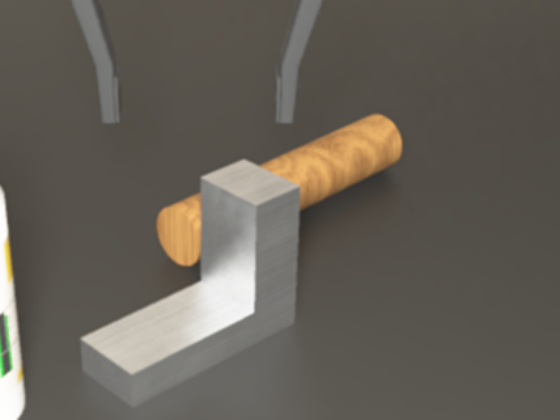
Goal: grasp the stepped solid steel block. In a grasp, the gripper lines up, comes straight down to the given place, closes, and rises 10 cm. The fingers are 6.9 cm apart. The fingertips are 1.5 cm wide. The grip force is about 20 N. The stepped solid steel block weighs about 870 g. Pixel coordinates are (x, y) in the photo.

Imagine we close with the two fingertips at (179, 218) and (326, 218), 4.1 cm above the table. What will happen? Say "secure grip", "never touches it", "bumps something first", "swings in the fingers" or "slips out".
slips out
